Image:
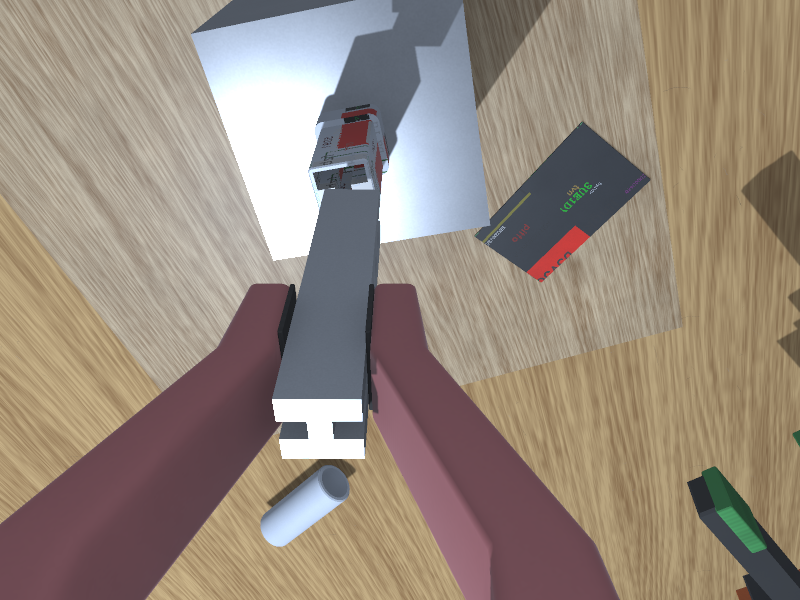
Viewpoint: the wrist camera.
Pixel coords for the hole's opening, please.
x=344, y=191

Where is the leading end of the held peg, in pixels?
x=353, y=213

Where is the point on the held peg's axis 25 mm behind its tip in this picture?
x=345, y=263

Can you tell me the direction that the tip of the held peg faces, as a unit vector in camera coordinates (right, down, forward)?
[0.00, -0.57, 0.82]

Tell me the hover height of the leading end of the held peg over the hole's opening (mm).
16 mm

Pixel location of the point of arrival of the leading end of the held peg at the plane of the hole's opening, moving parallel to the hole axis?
x=357, y=188

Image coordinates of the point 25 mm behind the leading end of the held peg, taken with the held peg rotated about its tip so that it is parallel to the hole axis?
x=345, y=263

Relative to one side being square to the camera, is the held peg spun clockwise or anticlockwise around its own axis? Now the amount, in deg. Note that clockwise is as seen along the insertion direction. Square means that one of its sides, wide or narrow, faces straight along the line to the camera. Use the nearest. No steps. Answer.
anticlockwise, 10°

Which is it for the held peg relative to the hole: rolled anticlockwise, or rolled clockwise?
clockwise

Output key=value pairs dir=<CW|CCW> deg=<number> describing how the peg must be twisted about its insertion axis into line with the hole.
dir=CCW deg=11

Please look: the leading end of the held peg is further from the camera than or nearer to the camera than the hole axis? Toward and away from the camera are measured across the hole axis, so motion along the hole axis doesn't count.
nearer

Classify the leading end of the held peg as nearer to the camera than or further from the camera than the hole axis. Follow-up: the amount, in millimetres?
nearer, 2 mm
